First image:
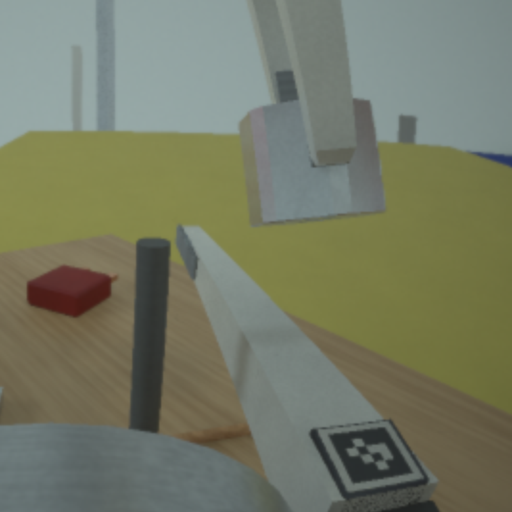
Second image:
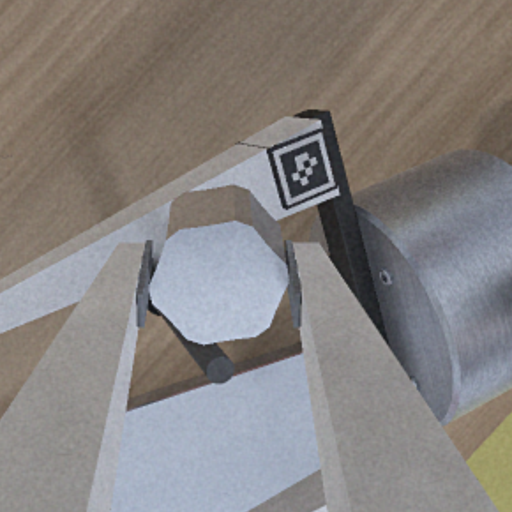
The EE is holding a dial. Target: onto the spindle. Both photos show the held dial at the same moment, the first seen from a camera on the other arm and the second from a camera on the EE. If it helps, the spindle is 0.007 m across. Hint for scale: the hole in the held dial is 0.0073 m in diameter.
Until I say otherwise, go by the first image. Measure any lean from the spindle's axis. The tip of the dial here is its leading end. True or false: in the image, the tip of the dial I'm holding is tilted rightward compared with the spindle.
True
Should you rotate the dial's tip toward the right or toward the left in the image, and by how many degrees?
Toward the left, 10°
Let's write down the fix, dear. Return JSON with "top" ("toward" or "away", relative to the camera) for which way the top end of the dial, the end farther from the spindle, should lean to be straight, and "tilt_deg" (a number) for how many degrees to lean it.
{"top": "toward", "tilt_deg": 17}
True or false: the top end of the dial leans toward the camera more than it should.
False
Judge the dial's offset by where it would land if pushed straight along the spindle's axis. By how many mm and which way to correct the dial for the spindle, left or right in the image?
33.0 mm left
